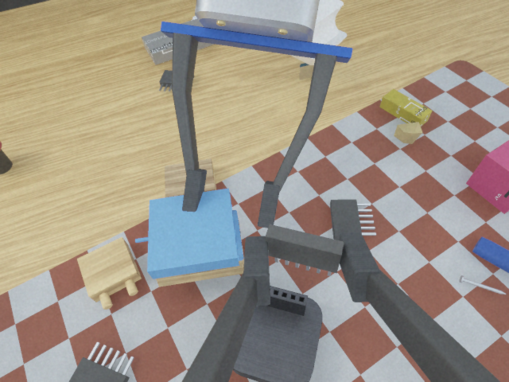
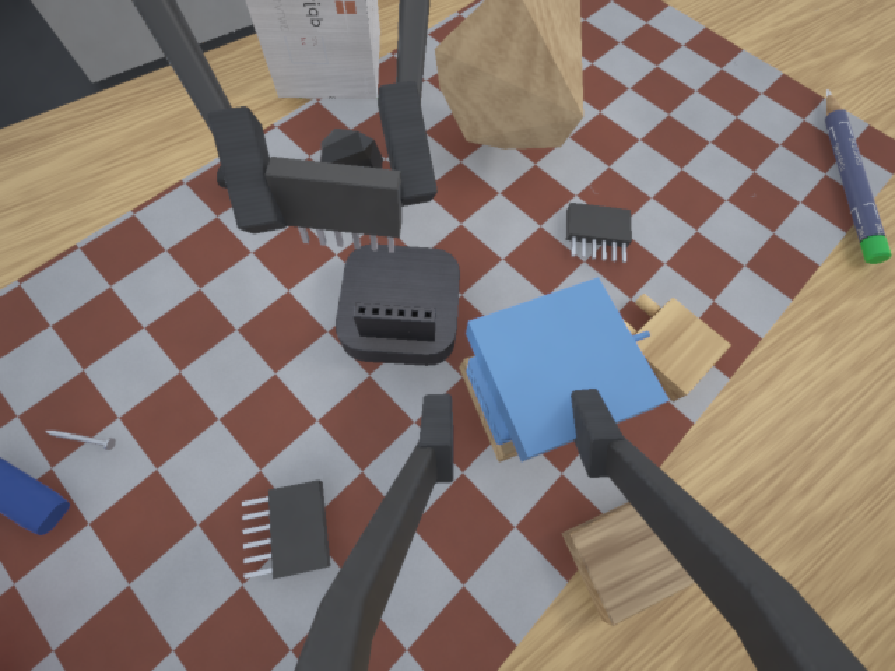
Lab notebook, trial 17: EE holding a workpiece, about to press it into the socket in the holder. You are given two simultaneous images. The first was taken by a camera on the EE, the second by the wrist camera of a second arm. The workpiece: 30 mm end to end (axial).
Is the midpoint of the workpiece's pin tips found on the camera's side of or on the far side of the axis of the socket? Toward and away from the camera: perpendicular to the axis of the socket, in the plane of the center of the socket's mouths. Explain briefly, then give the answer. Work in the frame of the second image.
The second image: bottom at (349, 245), socket at (395, 312)
The first image: bottom at (302, 267), socket at (280, 293)
Let g be the gap along the axis, d the offset away from the second image's camera, and s the offset to the right in the second image
s ≈ -10.4 mm
In the second image it looks 21.5 mm out along the axis: 0.44 g + 0.9 d + 0.06 s = 21.5
In the first image it looks 12.2 mm out along the axis: 0.33 g - 0.94 d - 0.06 s = 12.2
Solving: g = 43.9 mm, d = 3.1 mm
So: far side
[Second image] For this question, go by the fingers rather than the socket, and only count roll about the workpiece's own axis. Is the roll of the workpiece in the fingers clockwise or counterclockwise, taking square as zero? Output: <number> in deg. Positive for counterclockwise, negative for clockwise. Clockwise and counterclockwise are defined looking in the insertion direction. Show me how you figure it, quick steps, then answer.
Across its bottom, its midline runs from (304, 241) to (394, 250)
Square in the fingers, that would run from (303, 253) to (393, 238)
So it's rolled about 19° clockwise
So: -19
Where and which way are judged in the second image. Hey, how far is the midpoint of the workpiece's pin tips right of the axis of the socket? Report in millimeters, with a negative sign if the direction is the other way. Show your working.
Bottom at (349, 245), socket at (395, 312)
Gap along the axis ≈ 44.3 mm
Pushed straight in, it lands at (366, 310)
Its miss has a component of 27.1 px left
Scale that way ≈ 2.61 px/mm
Offset = 27.1 / 2.61 = 10.4 mm
So: -10.4
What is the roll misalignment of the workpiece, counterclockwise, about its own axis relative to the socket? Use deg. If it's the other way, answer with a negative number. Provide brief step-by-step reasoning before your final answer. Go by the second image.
Across its bottom, its midline runs from (304, 241) to (394, 250)
Matched to the socket, that would run from (303, 241) to (394, 249)
So it's rolled about 1° clockwise
So: -1
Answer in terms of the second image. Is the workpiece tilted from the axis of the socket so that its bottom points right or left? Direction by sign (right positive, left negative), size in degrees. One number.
-2
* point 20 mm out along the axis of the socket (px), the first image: (280, 280)
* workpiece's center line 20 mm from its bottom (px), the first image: (303, 249)
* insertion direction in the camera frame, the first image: [0.05, 0.57, 0.82]
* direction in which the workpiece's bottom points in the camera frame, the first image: [0.09, 0.56, 0.82]
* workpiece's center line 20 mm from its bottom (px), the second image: (339, 201)
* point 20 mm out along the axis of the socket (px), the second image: (391, 287)
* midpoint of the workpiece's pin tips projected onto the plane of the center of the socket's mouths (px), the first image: (298, 298)
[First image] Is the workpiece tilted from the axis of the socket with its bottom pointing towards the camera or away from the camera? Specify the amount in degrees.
1° away
